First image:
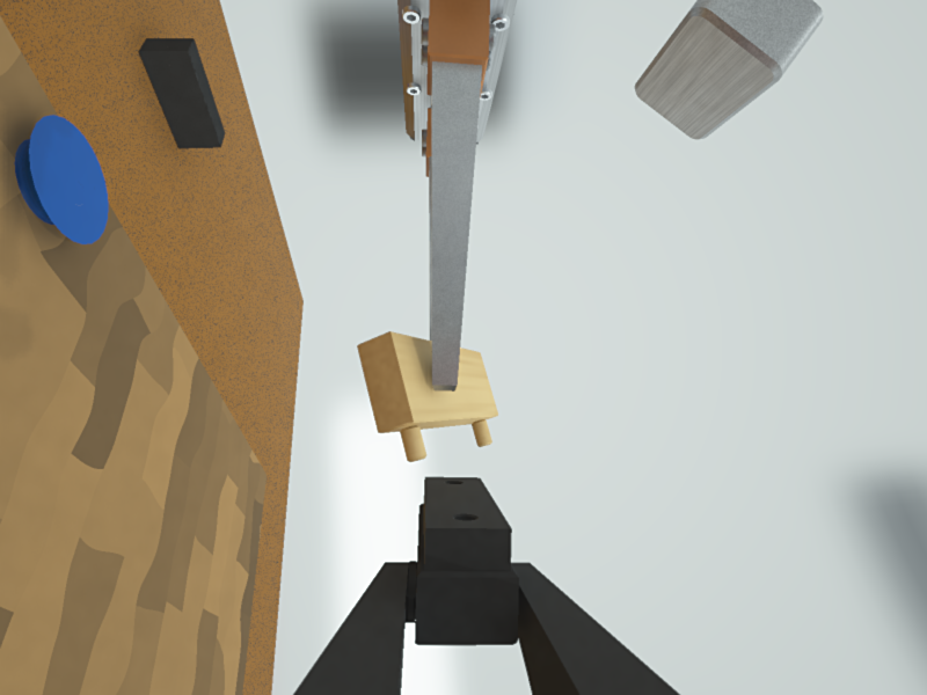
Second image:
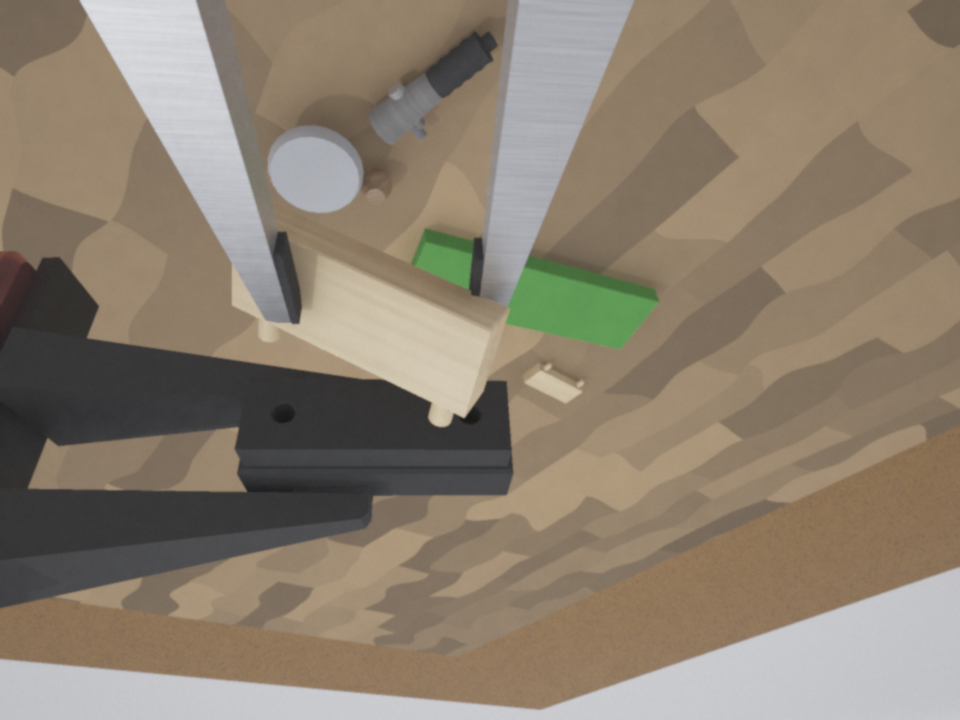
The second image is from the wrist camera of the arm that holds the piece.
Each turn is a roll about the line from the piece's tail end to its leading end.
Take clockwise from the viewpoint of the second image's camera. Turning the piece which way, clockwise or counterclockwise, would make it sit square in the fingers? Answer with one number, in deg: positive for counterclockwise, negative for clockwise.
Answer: 27
